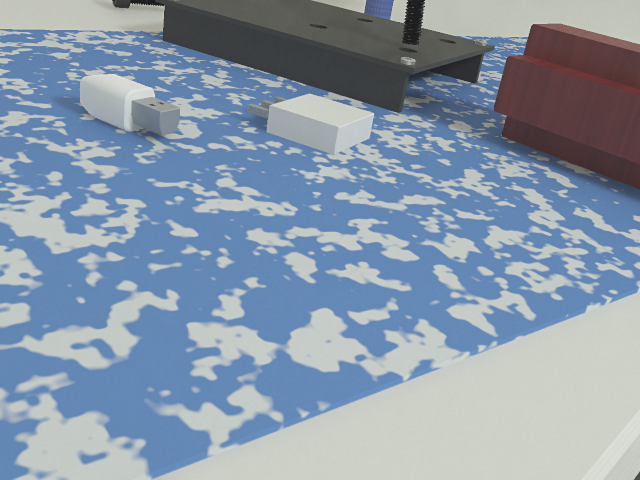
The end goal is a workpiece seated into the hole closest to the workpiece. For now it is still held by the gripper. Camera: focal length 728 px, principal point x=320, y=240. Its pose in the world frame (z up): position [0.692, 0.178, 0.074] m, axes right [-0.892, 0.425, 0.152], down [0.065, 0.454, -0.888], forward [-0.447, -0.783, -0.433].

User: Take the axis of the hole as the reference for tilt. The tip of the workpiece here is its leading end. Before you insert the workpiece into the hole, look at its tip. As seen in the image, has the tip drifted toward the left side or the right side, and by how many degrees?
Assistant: The right side, 4 degrees
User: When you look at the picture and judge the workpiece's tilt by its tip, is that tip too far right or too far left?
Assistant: The tip is too far right.
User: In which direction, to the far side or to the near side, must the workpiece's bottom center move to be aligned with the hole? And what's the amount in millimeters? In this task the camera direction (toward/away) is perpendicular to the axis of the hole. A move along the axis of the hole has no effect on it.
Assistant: Hard to tell from this view: somewhere between 6.0 mm to the near side and 4.0 mm to the far side. A closer look or another angle would help.
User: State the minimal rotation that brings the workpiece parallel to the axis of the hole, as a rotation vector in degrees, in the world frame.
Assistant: [-2, -4, 0]
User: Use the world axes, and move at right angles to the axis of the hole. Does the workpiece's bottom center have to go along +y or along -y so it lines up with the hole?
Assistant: +y
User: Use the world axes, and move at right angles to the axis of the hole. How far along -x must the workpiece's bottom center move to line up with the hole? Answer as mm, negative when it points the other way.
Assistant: -3.1
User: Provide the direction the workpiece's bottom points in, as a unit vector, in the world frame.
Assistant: [-0.07, 0.03, -1.00]
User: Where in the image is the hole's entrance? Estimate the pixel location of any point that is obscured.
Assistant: x=408, y=50
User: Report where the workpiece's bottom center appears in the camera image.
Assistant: x=410, y=42
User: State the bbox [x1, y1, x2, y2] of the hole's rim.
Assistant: [398, 47, 417, 52]
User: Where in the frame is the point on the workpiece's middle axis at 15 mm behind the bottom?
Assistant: x=415, y=5
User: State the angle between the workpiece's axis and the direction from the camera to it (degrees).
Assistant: 80°
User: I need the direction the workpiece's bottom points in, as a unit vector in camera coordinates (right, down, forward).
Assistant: [-0.07, 0.89, 0.44]
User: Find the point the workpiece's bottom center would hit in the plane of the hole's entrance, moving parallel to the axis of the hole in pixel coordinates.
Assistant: x=409, y=48
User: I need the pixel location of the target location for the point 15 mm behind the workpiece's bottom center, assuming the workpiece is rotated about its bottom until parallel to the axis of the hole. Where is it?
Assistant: x=418, y=6
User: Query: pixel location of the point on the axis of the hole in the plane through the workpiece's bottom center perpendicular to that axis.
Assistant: x=409, y=44
